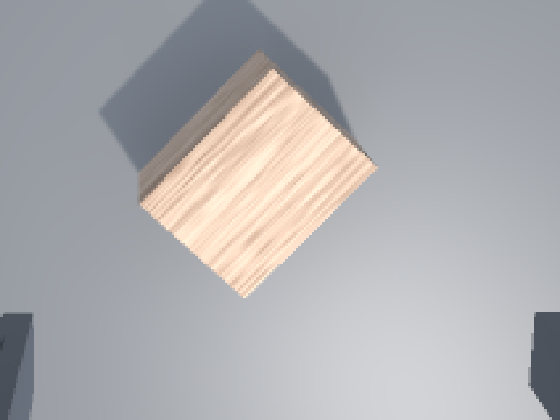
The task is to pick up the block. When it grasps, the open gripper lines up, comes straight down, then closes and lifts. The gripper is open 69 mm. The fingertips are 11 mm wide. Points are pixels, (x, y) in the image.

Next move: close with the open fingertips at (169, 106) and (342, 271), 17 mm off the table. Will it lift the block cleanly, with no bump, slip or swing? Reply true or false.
true
